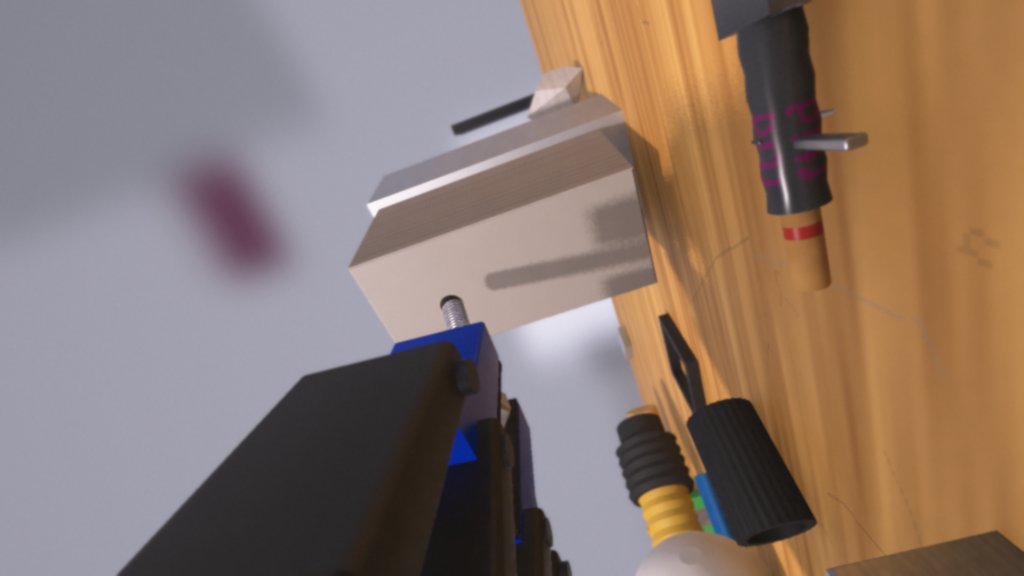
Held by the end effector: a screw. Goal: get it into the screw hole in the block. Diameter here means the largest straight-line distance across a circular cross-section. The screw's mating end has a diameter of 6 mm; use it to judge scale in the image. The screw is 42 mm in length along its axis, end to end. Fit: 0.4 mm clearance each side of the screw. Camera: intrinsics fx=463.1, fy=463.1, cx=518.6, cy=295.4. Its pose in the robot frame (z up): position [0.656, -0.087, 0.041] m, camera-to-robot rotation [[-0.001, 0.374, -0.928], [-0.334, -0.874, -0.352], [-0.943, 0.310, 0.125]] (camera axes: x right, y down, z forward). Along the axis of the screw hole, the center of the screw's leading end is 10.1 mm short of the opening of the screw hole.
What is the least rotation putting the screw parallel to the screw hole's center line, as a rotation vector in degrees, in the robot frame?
[-2, -11, 1]
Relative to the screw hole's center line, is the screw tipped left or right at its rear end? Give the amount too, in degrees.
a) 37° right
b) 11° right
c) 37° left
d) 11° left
b
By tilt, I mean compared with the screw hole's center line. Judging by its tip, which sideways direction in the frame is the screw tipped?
Left
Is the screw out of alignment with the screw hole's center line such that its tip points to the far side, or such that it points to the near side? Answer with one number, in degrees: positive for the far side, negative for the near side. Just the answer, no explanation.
5
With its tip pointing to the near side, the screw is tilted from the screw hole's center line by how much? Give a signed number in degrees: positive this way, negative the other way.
-5
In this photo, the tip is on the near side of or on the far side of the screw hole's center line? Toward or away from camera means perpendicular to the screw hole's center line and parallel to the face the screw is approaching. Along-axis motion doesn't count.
Near side
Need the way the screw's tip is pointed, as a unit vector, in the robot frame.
[-0.96, 0.20, 0.20]
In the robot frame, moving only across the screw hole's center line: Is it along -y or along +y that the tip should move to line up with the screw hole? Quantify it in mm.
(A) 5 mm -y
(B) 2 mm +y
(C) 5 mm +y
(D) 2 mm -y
A
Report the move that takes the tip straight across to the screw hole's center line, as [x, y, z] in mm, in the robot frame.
[-0.9, -4.5, 3.1]
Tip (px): (453, 308)
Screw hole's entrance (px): (452, 305)
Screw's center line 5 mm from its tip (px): (456, 318)
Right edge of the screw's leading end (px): (464, 309)
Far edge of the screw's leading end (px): (452, 318)
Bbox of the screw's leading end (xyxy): [442, 299, 464, 318]
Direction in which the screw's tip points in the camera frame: [-0.26, -0.47, 0.84]
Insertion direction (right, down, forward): [-0.06, -0.53, 0.84]
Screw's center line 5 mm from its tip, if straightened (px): (452, 319)
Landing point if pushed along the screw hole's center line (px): (455, 288)
